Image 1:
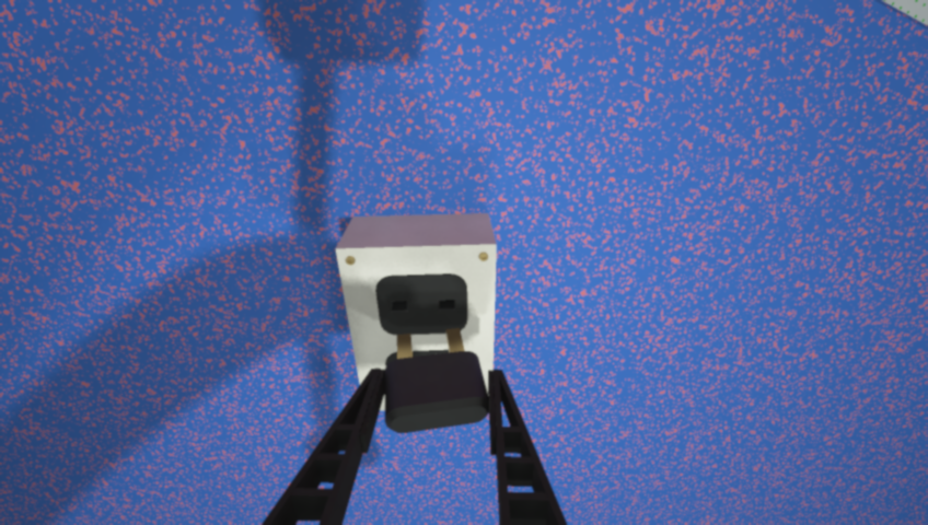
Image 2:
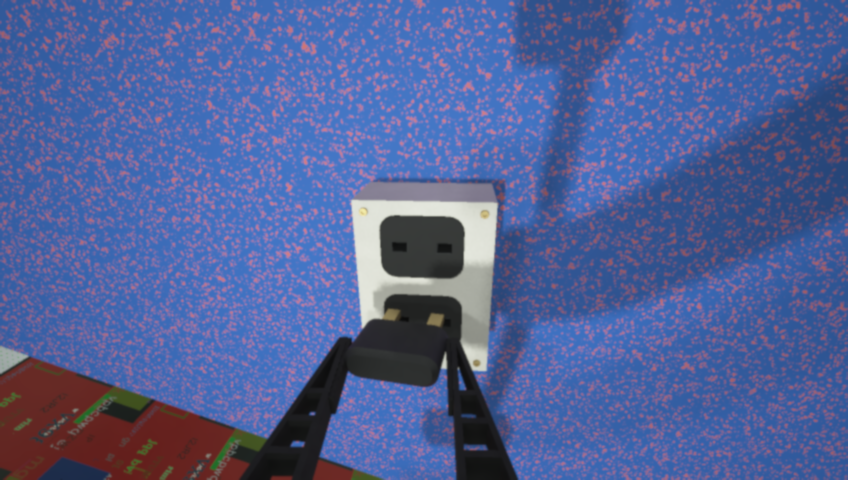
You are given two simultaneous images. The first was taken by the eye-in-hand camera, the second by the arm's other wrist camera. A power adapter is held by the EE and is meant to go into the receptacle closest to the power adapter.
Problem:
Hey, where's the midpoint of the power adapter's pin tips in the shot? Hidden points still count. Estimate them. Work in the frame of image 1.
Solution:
[428, 334]

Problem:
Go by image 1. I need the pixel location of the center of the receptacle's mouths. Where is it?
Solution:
[422, 305]

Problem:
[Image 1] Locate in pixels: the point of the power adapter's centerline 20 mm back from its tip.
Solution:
[432, 367]

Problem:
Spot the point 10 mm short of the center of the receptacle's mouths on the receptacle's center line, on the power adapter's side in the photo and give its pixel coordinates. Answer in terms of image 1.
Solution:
[421, 318]

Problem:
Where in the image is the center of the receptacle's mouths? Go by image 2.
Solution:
[422, 322]

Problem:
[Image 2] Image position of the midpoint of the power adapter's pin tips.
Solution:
[415, 314]

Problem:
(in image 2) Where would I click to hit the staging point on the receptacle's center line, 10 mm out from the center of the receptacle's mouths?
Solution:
[420, 333]

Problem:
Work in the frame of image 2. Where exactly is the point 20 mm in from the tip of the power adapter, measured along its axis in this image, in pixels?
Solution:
[405, 335]

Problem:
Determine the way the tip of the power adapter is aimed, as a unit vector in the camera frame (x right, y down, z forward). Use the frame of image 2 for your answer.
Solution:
[0.21, -0.29, 0.93]

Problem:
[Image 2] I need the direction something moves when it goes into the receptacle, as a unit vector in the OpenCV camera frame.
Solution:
[0.10, -0.37, 0.92]

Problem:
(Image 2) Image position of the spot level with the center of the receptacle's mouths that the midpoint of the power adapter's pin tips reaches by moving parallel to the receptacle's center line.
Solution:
[417, 305]

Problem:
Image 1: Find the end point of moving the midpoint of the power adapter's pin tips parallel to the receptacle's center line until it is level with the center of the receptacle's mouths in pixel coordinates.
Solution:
[429, 323]

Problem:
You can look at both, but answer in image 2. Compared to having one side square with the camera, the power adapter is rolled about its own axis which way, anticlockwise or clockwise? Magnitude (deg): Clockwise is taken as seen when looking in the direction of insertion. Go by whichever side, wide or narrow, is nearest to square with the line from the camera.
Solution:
anticlockwise, 23 deg

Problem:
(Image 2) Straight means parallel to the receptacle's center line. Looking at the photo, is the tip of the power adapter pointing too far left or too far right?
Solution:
It's pointing too far right.

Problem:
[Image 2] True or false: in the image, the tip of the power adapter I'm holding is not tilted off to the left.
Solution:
True

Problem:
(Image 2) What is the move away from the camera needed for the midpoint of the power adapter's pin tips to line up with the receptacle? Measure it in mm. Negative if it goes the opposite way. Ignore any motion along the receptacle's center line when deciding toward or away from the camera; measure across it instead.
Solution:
9

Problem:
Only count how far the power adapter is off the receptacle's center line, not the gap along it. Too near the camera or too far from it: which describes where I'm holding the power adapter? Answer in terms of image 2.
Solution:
Too near the camera.

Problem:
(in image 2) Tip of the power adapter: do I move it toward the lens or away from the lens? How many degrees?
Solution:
Toward the lens, 4°

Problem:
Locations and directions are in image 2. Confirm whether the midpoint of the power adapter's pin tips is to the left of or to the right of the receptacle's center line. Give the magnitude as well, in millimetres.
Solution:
left, 4 mm

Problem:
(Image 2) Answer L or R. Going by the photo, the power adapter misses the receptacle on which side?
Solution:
L
